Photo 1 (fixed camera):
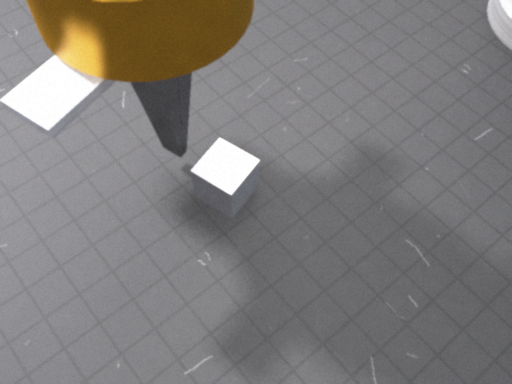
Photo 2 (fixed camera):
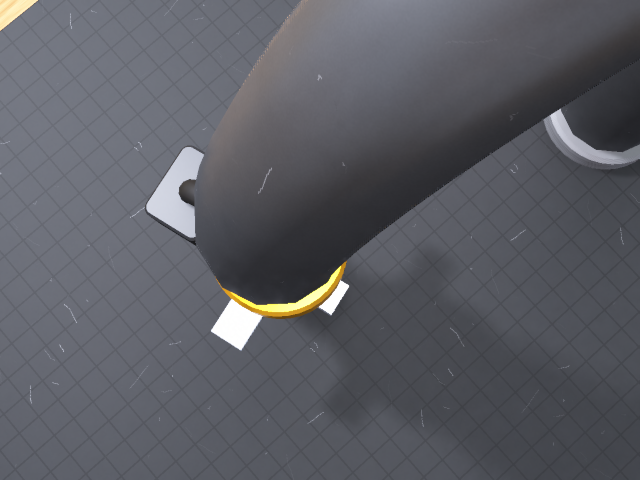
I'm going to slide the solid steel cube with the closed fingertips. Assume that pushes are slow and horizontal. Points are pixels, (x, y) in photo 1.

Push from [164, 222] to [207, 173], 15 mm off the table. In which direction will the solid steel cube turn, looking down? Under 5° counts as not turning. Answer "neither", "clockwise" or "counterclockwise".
clockwise
